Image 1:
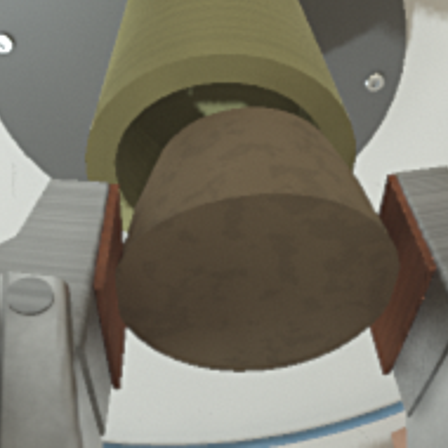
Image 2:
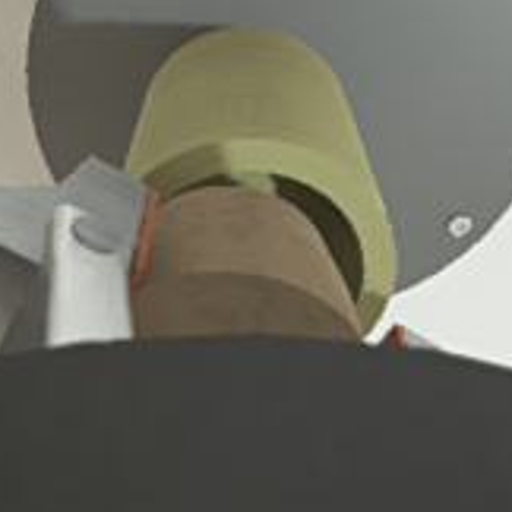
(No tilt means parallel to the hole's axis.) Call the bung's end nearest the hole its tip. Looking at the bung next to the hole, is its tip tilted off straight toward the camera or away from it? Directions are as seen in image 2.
Its tip is tilted off toward the camera.
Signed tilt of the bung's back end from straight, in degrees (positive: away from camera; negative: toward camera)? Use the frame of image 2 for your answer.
+2°
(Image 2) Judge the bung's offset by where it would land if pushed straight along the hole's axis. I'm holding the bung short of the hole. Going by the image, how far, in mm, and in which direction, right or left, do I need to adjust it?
3.0 mm, right
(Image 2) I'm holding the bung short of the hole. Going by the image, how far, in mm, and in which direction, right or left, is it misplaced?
3.0 mm, left
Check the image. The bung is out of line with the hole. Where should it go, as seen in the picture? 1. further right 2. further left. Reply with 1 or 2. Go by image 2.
1
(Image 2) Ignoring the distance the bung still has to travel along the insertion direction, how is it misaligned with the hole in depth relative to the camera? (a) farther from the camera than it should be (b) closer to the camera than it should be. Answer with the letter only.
b
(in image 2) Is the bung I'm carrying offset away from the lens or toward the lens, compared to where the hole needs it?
It's offset toward the lens.
